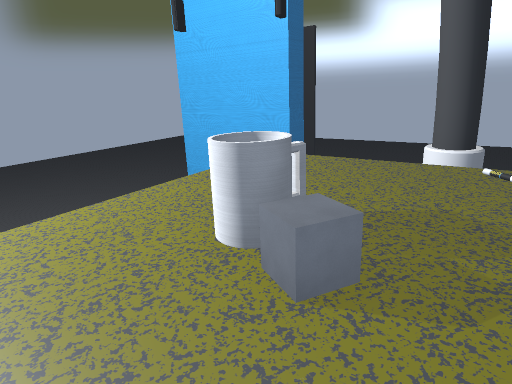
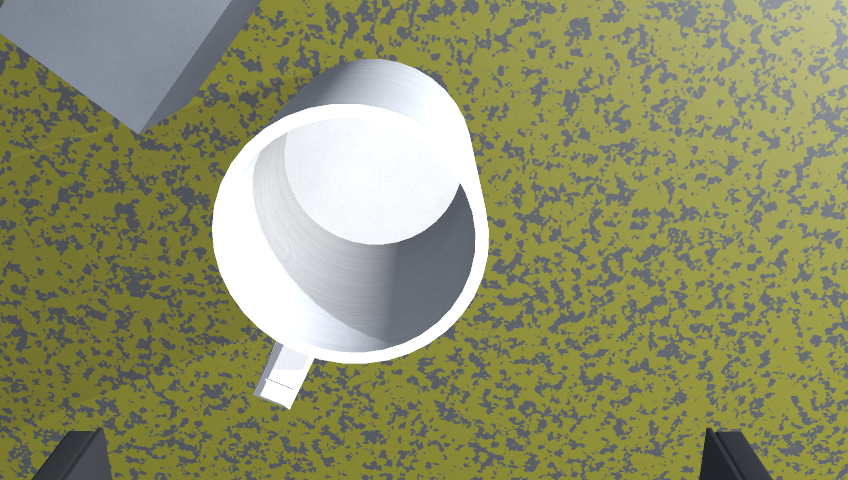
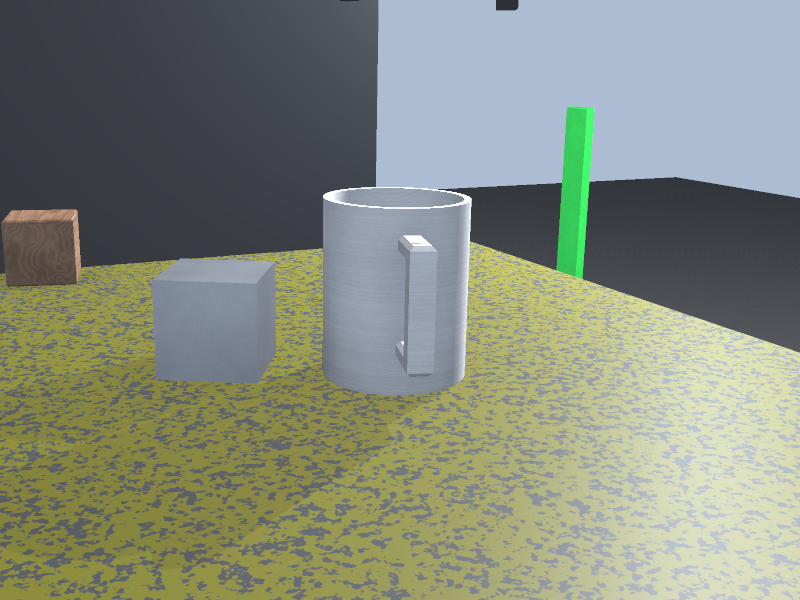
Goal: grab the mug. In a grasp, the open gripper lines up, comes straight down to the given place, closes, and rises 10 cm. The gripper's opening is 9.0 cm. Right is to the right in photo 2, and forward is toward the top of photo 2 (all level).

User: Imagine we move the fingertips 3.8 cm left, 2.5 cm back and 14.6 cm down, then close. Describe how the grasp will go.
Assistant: A finger hits the mug on the way in.

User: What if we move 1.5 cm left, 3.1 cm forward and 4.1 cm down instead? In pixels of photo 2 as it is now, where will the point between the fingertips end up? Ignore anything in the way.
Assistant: (329, 188)

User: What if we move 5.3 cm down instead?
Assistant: (412, 309)
